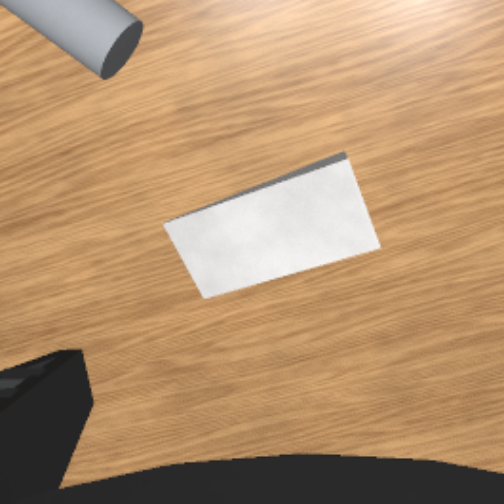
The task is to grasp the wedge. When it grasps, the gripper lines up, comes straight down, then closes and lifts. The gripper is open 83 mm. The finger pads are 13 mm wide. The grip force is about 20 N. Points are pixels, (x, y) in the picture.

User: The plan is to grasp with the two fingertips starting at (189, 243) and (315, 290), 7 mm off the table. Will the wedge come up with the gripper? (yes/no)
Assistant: no
